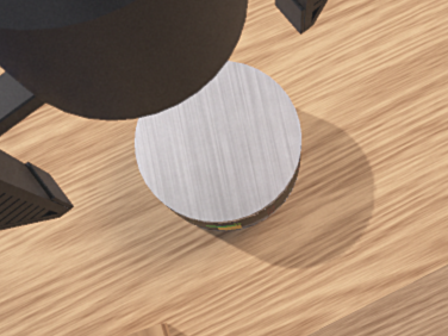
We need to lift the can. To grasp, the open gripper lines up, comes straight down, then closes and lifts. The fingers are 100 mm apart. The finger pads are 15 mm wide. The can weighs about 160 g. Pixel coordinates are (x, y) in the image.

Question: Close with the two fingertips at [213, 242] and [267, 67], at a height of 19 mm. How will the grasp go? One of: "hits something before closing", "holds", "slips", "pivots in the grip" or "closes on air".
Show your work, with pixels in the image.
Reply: Way in: clear.
The fingers overlap it by 16 mm from their tips.
Width at the pads: 83 mm
Once gripped, the pads press on it about 5° from head-on.
Weight: about 160 g
Center of mass: [222, 148], 11 mm horizontally from the middle of where it's gripped
The pads can hold that.
Answer: holds
